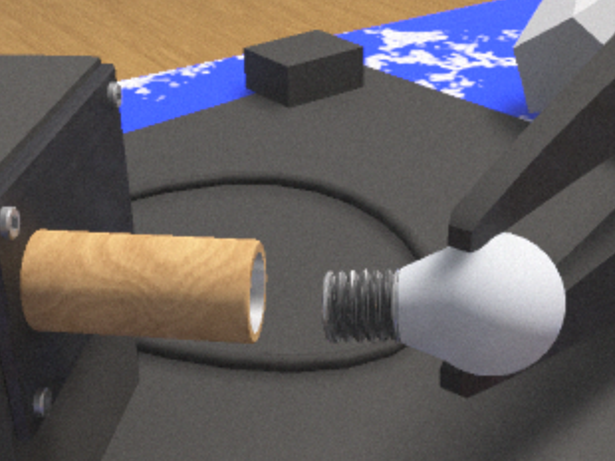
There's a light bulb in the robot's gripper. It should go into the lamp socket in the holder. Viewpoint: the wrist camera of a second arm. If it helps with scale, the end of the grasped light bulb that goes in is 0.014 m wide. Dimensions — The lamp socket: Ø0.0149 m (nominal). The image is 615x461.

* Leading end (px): (328, 307)
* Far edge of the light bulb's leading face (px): (334, 307)
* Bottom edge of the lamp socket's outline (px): (255, 332)
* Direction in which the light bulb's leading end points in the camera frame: [-0.97, 0.01, 0.24]
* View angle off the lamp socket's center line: 80°

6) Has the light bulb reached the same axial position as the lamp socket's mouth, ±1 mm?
No
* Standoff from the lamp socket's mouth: 12.6 mm
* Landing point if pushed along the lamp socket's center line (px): (262, 303)

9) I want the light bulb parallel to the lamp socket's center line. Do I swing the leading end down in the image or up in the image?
Up

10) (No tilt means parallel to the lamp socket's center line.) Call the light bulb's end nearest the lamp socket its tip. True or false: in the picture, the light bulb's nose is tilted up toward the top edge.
False

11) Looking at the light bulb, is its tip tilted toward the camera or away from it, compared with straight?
away

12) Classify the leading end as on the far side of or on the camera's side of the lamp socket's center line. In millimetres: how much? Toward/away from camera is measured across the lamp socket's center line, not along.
Far side, 5.9 mm

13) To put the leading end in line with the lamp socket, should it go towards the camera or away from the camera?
Towards

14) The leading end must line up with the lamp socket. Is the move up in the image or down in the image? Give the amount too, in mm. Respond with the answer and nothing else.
Up, 2.0 mm
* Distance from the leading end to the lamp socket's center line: 6.3 mm
